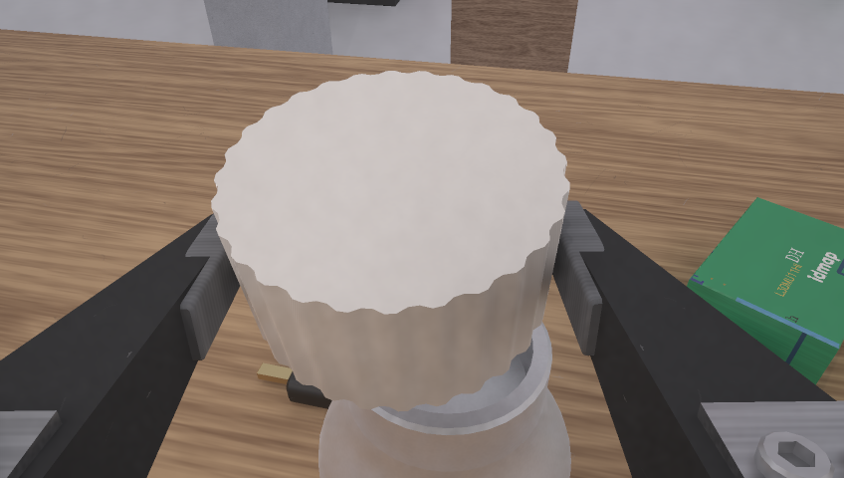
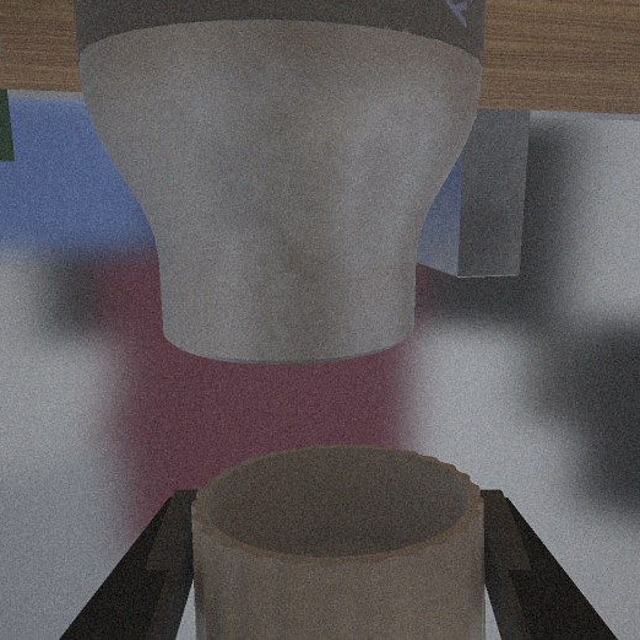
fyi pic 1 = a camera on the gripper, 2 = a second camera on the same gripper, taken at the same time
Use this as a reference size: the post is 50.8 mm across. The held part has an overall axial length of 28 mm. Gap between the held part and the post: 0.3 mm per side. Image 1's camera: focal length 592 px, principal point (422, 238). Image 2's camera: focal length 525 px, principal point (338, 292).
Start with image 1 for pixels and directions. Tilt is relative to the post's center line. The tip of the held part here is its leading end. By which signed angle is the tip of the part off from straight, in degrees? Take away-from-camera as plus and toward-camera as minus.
+9°
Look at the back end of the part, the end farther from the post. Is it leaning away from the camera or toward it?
Toward it
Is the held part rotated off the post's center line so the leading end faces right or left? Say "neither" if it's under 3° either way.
neither
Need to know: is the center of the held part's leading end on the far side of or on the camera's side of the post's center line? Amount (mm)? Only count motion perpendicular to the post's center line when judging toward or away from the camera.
Camera's side, 10.5 mm
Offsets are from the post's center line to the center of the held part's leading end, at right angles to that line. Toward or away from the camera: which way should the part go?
Away from the camera
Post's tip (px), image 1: (446, 339)
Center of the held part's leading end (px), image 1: (401, 275)
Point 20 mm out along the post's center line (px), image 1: (447, 278)
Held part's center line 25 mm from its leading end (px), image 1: (391, 181)
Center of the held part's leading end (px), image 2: (337, 488)
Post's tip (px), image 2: (291, 327)
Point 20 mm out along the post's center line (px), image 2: (292, 416)
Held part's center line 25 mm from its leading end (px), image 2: (340, 611)
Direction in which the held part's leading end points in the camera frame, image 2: [-0.02, -1.00, -0.03]
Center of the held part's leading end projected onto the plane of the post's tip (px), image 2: (337, 341)
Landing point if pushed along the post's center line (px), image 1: (405, 375)
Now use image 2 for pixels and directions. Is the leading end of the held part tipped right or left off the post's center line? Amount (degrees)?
Left, 1°
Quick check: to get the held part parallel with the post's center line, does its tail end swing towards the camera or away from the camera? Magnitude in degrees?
Away, 9°
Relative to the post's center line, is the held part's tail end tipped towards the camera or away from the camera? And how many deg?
Towards, 9°
